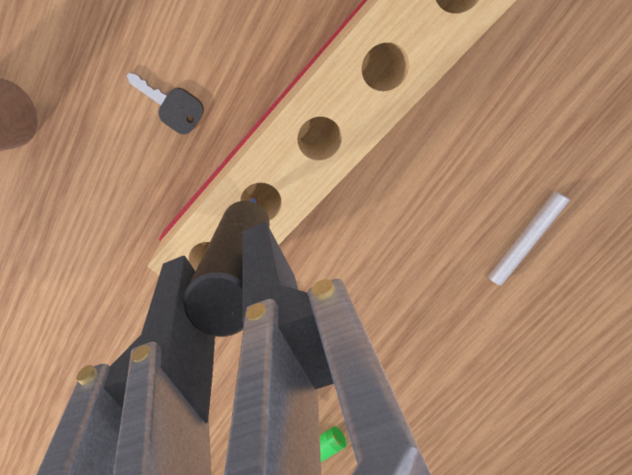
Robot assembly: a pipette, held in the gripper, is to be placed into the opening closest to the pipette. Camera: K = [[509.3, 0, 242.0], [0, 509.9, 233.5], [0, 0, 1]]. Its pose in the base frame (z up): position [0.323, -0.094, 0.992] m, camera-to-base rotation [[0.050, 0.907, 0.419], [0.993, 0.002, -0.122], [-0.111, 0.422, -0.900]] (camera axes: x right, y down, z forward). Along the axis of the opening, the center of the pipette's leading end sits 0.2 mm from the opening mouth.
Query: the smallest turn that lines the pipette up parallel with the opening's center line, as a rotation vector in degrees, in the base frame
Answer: [-2, 3, 0]
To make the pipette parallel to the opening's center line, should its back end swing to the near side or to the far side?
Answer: Far side
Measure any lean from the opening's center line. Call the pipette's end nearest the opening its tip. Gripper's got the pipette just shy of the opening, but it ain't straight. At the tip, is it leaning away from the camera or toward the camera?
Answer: Away
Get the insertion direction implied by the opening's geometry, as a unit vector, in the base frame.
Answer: [0.05, -0.05, -1.00]
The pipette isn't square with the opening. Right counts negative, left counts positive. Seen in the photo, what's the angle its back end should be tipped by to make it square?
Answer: -2.8°
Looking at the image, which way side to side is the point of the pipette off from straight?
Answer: Right
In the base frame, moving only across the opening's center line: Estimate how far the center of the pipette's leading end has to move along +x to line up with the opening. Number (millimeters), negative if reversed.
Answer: 0.9
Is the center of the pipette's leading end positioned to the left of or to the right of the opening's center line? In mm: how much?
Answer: Left, 3.4 mm
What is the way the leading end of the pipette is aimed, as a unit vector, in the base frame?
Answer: [0.10, -0.01, -1.00]
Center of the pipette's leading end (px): (253, 200)
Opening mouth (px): (260, 202)
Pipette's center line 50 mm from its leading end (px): (240, 239)
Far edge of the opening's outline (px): (258, 222)
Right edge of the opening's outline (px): (281, 205)
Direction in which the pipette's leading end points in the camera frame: [0.11, -0.33, 0.94]
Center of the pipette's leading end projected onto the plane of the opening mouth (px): (253, 200)
